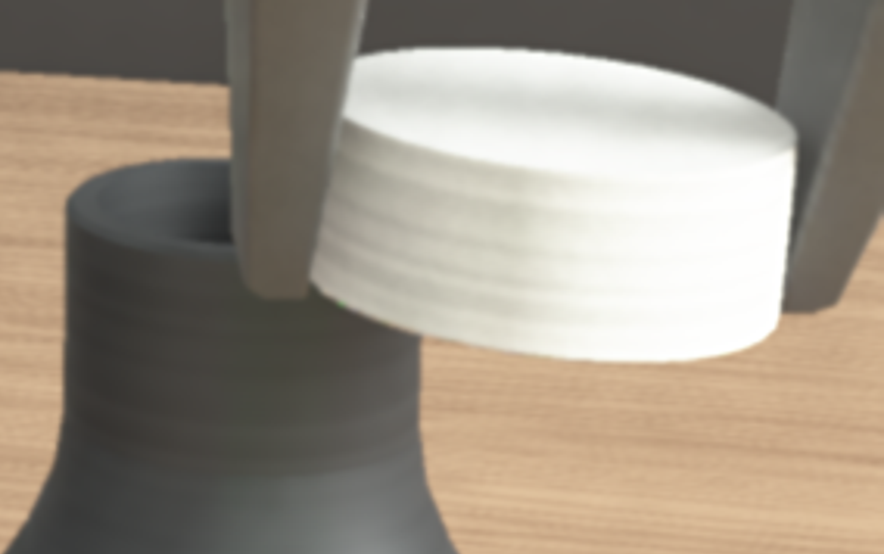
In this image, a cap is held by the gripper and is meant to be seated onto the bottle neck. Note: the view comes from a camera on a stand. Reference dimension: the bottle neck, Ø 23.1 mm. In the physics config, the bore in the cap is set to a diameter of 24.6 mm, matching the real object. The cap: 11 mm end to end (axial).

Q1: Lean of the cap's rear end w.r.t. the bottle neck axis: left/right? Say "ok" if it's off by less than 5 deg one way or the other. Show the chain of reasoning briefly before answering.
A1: Leading end at [534, 288]
10 mm back along its center line: [550, 127]
If it were straight, that would be at [540, 126]
The difference has a component of 10.6 px right
At about 17.57 px/mm, that's 10.6 / 17.57 = 0.6 mm
Its rear end leans asin(0.6 / 10) = 3° that way, so its leading end points left
Final answer: ok
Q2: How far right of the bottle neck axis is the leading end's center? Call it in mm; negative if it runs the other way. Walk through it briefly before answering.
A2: Leading end at [534, 288], bottle neck at [243, 203]
Gap along the axis ≈ 1.0 mm
Pushed straight on, it lands at [534, 303]
Its miss has a component of 292.5 px right
Scale that way ≈ 16.48 px/mm
Offset = 292.5 / 16.48 = 17.7 mm
Final answer: 17.7
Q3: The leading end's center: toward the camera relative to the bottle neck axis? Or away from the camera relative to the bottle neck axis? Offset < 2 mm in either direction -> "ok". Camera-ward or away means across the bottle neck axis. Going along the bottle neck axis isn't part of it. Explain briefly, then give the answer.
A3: Leading end at [534, 288], bottle neck at [243, 203]
Gap along the axis ≈ 1.0 mm
Pushed straight on, it lands at [534, 303]
Its miss has a component of 85.0 px toward the camera
Scale that way ≈ 4.7 px/mm
Offset = 85.0 / 4.7 = 18.1 mm
Final answer: Toward
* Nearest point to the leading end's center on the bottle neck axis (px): [244, 188]
